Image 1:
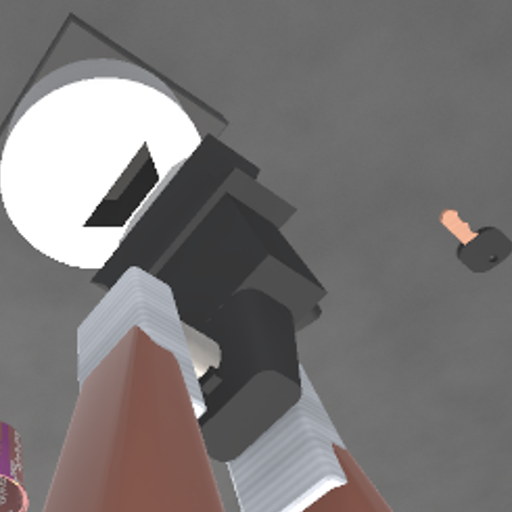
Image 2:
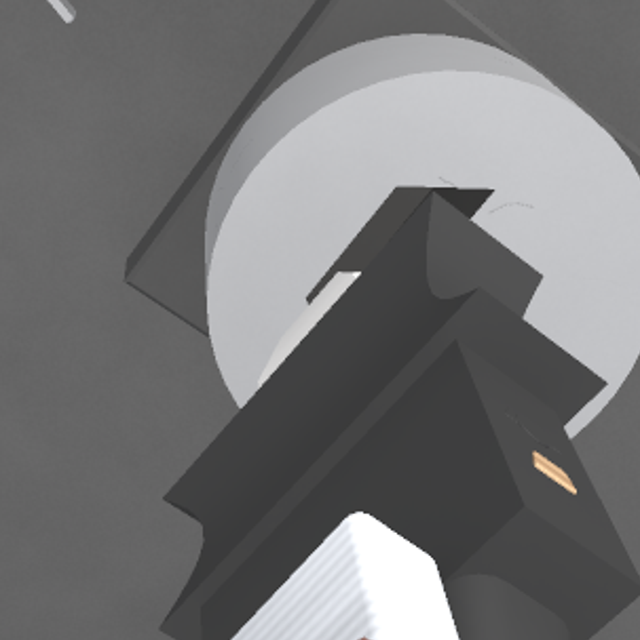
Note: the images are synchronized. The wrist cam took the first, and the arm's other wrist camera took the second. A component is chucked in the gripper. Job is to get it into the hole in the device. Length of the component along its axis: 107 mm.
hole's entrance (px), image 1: (126, 194)
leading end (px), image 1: (159, 197)
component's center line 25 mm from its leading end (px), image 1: (171, 227)
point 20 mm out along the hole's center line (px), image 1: (132, 219)
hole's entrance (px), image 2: (381, 265)
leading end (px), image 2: (325, 316)
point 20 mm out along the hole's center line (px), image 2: (399, 311)
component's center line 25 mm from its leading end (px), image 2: (342, 392)
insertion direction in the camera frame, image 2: [0.01, -0.47, 0.88]
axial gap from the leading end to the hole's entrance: 12.4 mm
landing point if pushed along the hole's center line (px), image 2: (318, 288)
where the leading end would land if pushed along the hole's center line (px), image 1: (154, 183)
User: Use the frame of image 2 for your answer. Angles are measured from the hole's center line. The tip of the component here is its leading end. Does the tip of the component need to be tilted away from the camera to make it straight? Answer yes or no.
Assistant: yes
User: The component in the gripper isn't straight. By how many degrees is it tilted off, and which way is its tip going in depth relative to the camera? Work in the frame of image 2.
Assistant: 2.8°, tip toward the camera
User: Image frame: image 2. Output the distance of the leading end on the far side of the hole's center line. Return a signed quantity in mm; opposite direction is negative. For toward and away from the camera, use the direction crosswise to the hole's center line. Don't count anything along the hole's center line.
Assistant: 0.4
